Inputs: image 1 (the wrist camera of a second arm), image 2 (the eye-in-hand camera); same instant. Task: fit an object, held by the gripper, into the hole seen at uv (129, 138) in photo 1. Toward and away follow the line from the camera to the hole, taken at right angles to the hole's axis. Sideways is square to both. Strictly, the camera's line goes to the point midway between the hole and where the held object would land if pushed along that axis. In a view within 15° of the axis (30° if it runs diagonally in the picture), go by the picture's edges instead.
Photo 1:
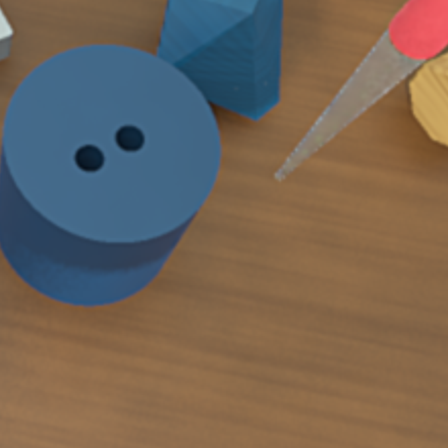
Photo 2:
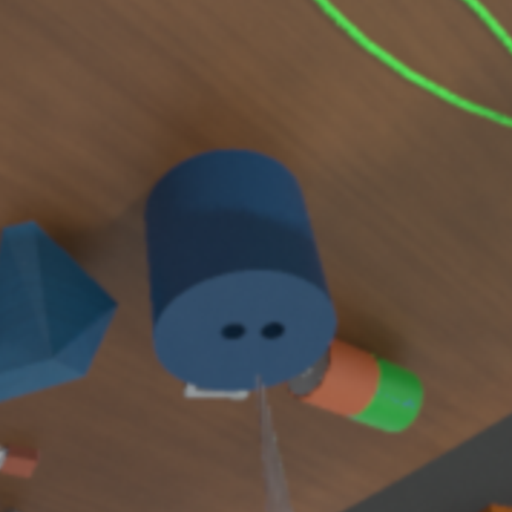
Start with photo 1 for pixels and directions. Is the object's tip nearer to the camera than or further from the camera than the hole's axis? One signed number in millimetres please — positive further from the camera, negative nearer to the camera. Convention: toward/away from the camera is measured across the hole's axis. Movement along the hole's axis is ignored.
-14.0

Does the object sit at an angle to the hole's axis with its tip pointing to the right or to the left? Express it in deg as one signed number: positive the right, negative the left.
-3

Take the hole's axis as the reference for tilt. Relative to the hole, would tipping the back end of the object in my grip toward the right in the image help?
No
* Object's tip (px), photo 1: x=278, y=176
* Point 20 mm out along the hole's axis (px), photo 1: x=145, y=99
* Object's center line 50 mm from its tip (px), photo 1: x=407, y=43
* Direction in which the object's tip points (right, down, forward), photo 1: [-0.11, 0.43, 0.90]
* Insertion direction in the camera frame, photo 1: [-0.06, 0.45, 0.89]
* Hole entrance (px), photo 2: x=233, y=331
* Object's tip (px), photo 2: x=258, y=376
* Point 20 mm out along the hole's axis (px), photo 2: x=242, y=388
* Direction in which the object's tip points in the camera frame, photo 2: [-0.12, -0.67, 0.73]
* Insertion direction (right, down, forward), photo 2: [-0.14, -0.70, 0.70]
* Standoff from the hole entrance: 42.5 mm
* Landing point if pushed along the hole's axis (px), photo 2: x=234, y=244
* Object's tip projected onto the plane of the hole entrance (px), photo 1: x=220, y=251
